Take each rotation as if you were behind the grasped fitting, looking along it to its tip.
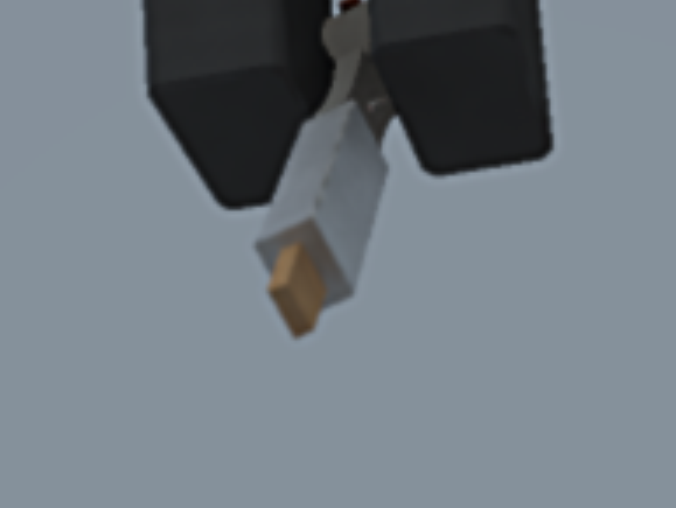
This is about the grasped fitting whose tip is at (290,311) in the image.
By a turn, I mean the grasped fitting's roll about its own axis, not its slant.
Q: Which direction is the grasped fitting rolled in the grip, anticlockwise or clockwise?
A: Clockwise
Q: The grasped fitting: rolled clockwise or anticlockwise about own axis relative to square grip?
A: Clockwise
